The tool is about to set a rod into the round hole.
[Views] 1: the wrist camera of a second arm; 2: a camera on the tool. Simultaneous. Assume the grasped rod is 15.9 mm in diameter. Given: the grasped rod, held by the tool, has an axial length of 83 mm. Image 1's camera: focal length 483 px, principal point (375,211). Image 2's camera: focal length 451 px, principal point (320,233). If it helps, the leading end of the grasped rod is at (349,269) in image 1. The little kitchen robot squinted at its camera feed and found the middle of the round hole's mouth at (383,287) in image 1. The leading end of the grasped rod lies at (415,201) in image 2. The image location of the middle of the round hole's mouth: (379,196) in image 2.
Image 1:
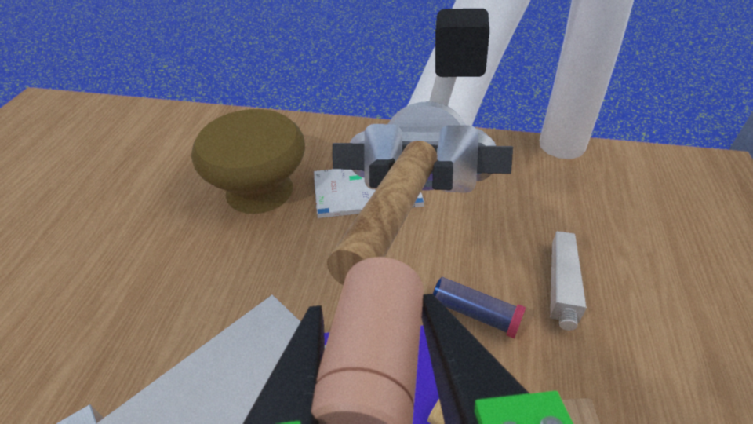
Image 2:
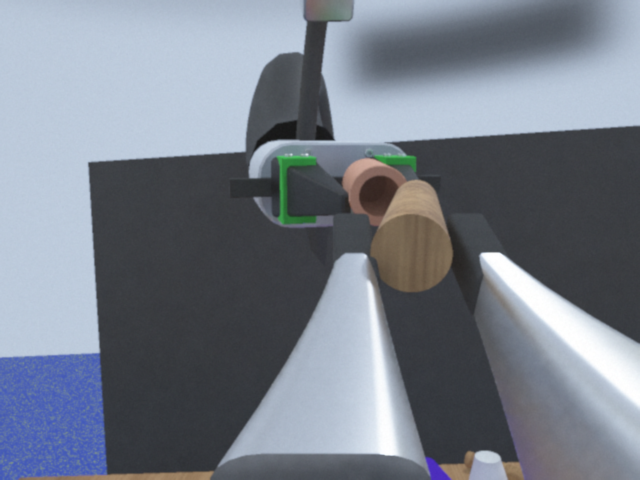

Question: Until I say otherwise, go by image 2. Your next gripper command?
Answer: Tilt the rod's tail end 13° to the right, pivoting on its tip. Move the rod 12.3 mm to the left and 0.8 mm toward the top of the picture. Then push it straight in.
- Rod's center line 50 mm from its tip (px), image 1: (397,192)
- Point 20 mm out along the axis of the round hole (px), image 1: (391,248)
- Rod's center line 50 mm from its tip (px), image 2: (413,224)
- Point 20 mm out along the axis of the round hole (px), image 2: (387,204)
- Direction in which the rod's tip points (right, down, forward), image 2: [0.21, -0.19, 0.96]
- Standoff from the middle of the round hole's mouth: 8.4 mm
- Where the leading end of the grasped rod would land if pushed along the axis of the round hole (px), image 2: (411,198)
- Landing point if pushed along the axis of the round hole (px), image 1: (344,287)
